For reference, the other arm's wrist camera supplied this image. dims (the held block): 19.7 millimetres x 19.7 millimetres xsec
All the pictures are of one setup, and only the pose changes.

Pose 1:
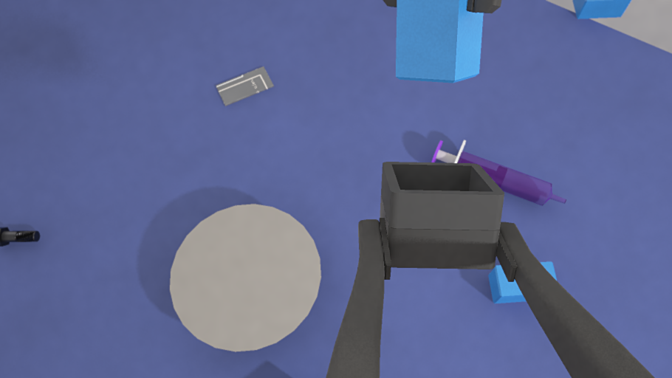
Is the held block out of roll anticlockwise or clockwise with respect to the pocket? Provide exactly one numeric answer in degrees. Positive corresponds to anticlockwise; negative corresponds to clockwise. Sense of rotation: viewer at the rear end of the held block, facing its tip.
-35
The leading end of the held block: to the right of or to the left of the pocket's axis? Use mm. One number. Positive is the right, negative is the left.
-3
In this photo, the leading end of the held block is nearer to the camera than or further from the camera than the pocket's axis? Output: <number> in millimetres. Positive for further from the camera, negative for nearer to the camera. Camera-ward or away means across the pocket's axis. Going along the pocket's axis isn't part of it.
11
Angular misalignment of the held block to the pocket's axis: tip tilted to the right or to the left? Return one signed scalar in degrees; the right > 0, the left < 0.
2
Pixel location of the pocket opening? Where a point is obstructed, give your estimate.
[438, 176]
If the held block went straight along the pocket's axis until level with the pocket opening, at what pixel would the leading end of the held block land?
[430, 167]

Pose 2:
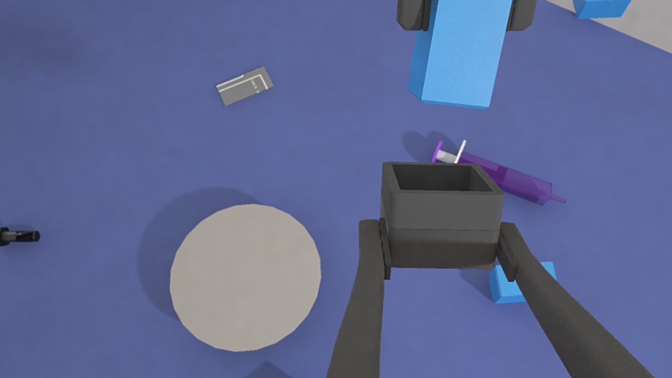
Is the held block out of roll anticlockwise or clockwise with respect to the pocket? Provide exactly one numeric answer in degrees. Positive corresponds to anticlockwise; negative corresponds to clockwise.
5
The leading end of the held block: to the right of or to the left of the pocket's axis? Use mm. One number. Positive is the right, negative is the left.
0
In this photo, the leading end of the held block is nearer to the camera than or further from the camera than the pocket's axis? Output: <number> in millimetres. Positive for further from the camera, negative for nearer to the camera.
-2
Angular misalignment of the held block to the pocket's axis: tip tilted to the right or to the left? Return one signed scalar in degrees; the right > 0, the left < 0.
-6
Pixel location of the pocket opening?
[438, 176]
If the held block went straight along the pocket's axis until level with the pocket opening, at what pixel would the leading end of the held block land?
[438, 179]

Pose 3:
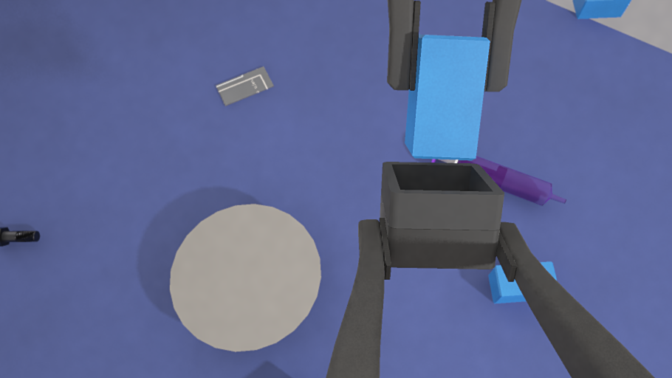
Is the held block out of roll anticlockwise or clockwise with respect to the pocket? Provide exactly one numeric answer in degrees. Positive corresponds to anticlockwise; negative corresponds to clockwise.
0
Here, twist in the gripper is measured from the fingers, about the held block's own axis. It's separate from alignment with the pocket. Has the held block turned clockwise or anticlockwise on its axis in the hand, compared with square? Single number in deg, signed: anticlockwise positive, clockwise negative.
0
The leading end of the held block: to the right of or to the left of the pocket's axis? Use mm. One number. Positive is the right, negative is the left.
-1
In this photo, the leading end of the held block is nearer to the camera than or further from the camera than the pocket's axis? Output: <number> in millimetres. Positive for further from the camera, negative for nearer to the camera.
7
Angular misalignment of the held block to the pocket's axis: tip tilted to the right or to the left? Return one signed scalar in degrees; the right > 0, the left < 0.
-1
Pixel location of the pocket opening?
[438, 176]
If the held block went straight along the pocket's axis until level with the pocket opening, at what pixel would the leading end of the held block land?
[436, 170]

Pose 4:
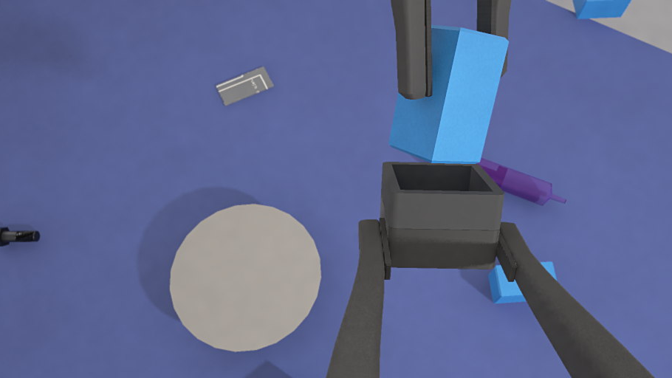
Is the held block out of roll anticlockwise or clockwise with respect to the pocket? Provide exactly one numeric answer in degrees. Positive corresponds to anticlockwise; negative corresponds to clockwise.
33
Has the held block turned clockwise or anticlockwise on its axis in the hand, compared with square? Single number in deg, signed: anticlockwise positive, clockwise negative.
-2
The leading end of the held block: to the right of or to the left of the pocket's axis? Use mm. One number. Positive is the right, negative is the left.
-2
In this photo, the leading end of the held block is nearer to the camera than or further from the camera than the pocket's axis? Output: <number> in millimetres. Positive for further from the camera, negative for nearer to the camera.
-6
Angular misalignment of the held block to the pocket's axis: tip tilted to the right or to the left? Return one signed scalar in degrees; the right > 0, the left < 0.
-7
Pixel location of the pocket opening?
[438, 176]
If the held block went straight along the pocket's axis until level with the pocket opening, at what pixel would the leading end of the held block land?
[430, 181]

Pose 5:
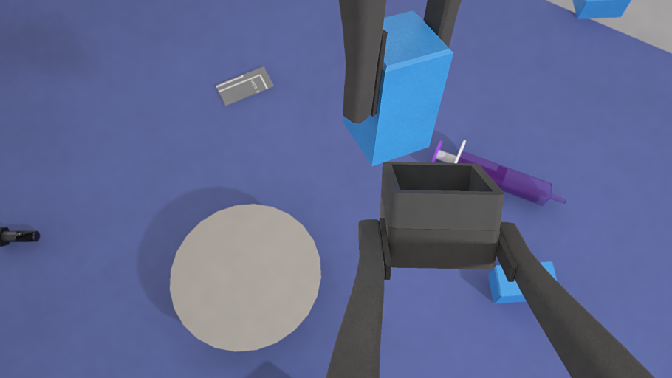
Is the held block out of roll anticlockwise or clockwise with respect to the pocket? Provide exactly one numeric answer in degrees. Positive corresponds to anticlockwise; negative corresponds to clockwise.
26
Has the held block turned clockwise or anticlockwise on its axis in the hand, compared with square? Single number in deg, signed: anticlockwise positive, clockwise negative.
-21
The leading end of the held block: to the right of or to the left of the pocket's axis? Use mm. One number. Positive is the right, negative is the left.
-18
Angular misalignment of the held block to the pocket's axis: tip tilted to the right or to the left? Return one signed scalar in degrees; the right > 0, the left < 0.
-6
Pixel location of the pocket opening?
[438, 176]
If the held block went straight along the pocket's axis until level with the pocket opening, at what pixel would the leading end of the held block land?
[383, 174]

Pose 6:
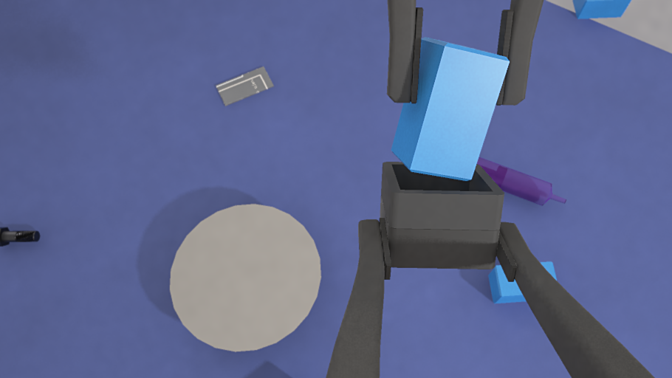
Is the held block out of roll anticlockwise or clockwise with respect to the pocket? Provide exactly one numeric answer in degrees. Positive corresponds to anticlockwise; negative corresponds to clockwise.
11
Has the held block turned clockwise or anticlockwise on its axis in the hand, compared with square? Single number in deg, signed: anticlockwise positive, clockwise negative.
11
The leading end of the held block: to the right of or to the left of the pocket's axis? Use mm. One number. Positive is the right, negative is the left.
-3
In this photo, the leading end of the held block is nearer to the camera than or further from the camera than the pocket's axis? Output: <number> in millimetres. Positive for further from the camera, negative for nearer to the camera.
-4
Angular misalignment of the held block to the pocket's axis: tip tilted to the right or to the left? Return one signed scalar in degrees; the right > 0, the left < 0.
-11
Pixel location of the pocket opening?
[438, 176]
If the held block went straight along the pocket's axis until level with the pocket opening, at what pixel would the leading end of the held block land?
[427, 179]

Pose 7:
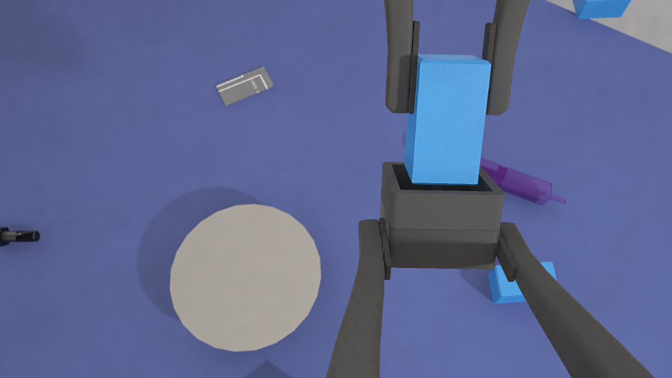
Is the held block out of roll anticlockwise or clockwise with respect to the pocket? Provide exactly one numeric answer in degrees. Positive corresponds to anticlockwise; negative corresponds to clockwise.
0
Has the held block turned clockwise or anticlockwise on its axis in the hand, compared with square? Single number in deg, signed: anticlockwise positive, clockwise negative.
0
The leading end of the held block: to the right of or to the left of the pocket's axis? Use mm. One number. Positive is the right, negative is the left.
0
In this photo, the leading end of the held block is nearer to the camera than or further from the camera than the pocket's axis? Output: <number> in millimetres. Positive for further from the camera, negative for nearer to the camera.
0
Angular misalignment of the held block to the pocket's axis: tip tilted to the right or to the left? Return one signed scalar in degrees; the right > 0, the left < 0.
0
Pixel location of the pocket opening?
[438, 176]
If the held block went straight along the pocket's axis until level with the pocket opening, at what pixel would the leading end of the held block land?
[438, 176]
